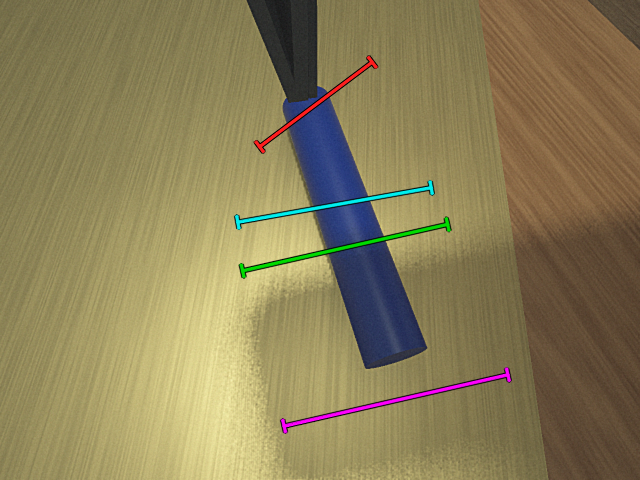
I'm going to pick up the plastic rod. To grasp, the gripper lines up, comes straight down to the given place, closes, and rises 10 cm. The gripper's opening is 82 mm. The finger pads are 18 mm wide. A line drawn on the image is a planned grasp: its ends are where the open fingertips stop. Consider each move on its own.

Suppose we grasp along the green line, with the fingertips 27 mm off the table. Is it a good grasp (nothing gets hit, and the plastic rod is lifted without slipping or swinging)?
No.

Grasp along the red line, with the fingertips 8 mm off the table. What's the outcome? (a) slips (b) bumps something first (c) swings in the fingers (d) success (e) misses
a
